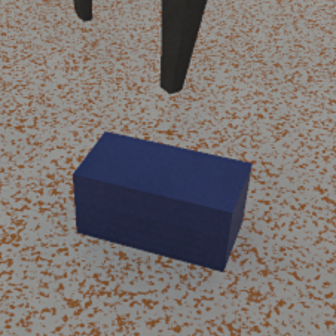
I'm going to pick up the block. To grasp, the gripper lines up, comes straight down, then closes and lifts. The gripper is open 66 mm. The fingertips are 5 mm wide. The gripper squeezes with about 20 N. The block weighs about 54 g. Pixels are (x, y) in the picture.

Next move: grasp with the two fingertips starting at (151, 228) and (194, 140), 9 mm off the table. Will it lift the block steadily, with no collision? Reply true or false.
false
